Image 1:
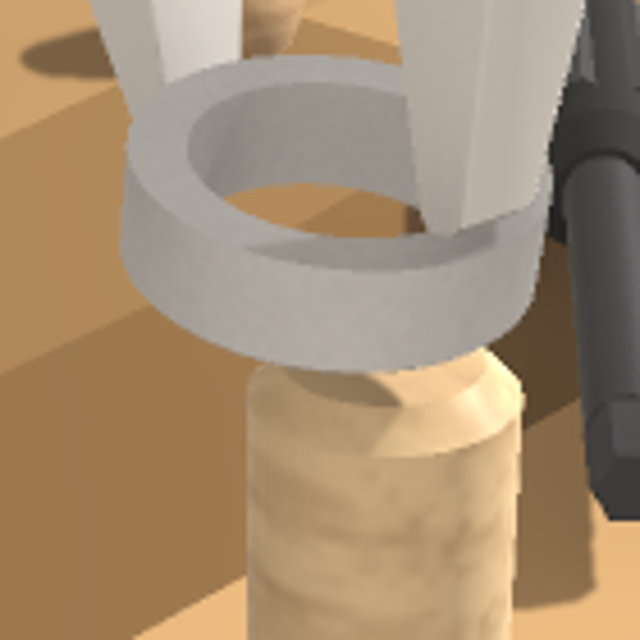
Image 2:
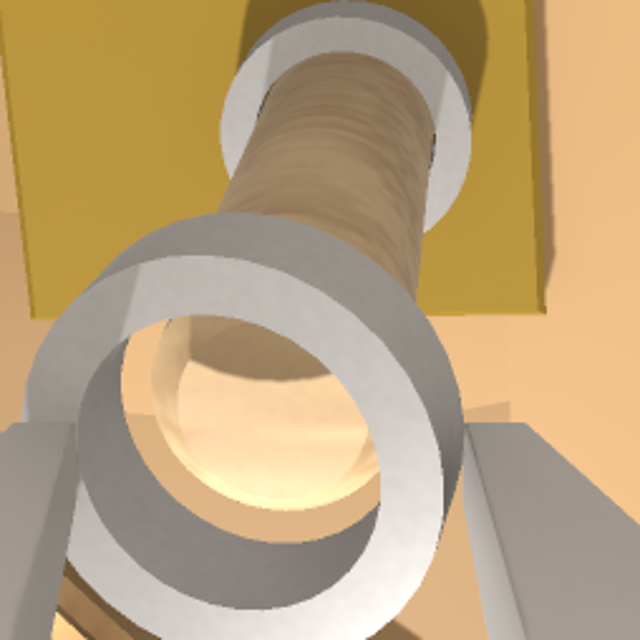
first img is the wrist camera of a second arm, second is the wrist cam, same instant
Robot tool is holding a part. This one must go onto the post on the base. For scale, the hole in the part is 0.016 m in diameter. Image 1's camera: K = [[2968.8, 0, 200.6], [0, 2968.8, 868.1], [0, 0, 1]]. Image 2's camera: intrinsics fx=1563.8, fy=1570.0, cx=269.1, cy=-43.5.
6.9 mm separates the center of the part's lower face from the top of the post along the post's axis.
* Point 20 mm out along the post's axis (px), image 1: (393, 2)
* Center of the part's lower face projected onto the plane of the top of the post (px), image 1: (326, 379)
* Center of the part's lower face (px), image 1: (327, 260)
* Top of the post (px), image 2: (272, 410)
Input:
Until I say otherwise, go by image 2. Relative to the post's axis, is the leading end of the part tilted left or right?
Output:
Right
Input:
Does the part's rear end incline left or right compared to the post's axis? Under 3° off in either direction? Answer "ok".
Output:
Left
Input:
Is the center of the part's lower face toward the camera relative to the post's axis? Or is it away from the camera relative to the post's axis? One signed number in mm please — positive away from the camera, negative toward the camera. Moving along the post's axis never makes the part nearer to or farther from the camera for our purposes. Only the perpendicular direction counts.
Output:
-4.0
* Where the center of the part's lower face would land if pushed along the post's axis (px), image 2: (276, 347)
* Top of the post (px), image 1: (384, 359)
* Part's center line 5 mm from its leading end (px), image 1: (337, 176)
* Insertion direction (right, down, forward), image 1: [0.01, 0.81, 0.58]
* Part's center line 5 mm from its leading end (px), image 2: (231, 453)
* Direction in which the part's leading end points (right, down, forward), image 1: [-0.08, 0.73, 0.67]
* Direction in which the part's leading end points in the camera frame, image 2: [0.28, -0.21, 0.94]
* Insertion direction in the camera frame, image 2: [0.13, -0.22, 0.97]
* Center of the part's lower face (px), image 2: (260, 406)
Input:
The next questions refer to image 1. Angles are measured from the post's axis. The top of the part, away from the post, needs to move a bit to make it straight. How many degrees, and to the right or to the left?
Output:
6° to the left
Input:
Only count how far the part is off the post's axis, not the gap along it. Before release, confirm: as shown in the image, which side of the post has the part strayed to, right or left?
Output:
Left
